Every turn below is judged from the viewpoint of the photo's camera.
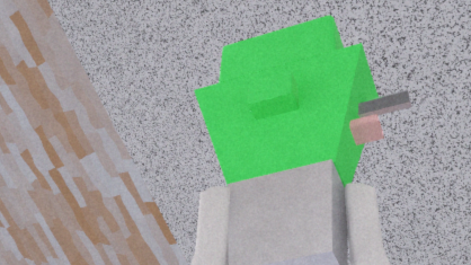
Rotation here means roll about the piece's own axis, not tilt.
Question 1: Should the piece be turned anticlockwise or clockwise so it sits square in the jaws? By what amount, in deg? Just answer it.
Clockwise, 18°
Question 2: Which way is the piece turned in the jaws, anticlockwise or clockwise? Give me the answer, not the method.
Anticlockwise
